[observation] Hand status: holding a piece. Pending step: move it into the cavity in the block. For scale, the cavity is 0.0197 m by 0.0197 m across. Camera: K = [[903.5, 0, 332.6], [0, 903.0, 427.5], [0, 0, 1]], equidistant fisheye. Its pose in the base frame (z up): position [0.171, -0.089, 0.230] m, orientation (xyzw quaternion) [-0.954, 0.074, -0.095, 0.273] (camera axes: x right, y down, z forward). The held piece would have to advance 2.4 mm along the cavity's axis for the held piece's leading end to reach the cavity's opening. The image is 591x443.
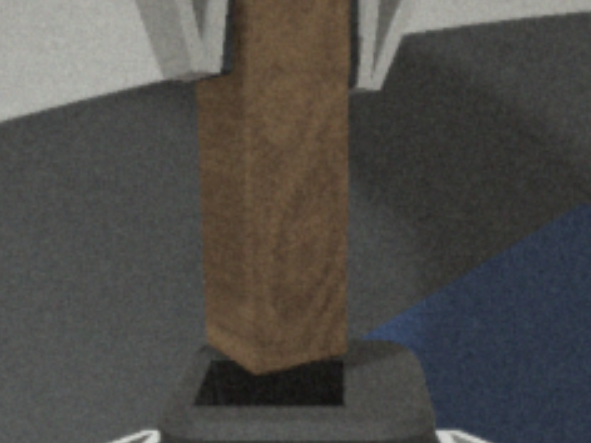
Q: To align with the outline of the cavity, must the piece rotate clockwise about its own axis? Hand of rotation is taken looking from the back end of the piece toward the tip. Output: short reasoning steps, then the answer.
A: Across its tip, its midline runs from (235, 361) to (313, 343)
Matched to the cavity, that would run from (230, 352) to (320, 352)
So it's rolled about 34° counterclockwise
So: Yes
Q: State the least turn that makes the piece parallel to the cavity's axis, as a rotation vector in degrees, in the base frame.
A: [-5, 1, -1]
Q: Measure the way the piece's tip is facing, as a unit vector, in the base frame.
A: [0.02, -0.53, -0.85]
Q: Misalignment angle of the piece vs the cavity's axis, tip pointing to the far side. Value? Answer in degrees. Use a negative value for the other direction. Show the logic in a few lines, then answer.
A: If it were straight, the piece would be seen about 73° from end-on
It's seen about 68° from end-on
Its back end leans 73 - 68 = 5° to the near side, so its tip points to the far side
So: 5
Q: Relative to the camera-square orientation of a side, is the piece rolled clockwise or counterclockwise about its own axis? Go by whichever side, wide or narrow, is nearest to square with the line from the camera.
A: Counterclockwise
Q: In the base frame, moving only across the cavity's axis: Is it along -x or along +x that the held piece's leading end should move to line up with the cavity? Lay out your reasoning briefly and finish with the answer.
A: Move right ≈ -0.5 mm, along [0.99, -0.14, 0.10]
Move to the far side ≈ -6.2 mm, along [0.17, 0.79, -0.58]
x: -0.5 × 0.99 + -6.2 × 0.17 = -1.5 mm
So: -x
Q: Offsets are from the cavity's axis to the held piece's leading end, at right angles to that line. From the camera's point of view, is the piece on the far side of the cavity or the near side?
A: The far side
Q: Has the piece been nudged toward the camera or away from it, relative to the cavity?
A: Away from it
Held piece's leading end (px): (275, 352)
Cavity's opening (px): (272, 381)
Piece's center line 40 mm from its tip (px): (270, 70)
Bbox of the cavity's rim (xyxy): [191, 360, 345, 406]
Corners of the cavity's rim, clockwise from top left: (211, 360), (343, 360), (345, 406), (191, 406)
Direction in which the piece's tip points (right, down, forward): [0.00, 0.90, 0.44]
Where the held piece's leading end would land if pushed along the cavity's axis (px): (275, 367)
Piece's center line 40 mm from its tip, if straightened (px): (271, 69)
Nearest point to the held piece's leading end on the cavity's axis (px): (272, 365)
